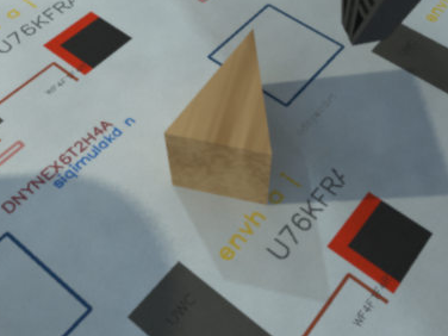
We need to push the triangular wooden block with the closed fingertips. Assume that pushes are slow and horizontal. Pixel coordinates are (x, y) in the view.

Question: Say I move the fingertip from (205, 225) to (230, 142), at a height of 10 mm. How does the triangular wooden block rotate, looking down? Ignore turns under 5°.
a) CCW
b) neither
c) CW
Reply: b
